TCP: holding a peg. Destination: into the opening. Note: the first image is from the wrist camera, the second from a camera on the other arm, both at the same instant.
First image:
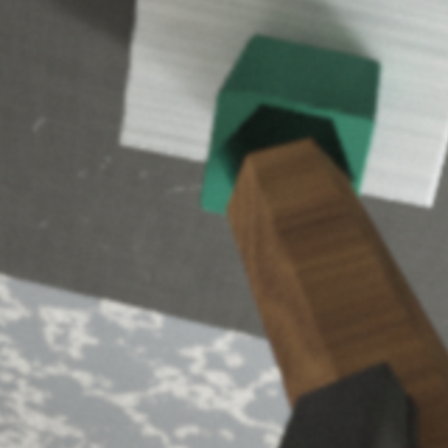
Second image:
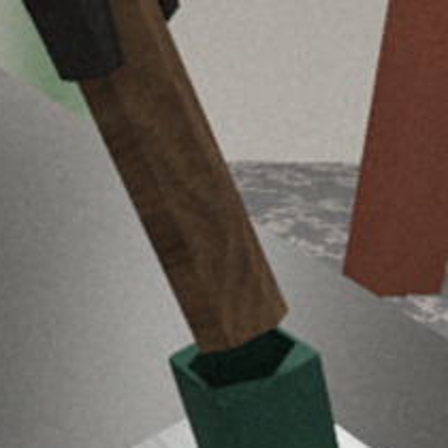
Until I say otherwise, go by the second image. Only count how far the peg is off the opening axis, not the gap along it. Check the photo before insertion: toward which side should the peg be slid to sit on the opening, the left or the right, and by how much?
The left, 2 mm

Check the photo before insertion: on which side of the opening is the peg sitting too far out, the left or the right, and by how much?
The right, 2 mm

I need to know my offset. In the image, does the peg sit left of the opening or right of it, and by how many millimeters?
Right of it, 2 mm

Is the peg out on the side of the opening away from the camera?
Yes

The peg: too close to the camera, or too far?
Too far

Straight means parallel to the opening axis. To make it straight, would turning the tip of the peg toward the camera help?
No

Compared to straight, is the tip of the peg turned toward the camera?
Yes

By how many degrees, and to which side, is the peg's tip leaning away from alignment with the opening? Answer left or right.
9 degrees, right

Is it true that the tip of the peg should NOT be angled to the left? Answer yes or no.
no

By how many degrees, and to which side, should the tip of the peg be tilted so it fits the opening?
9° to the left
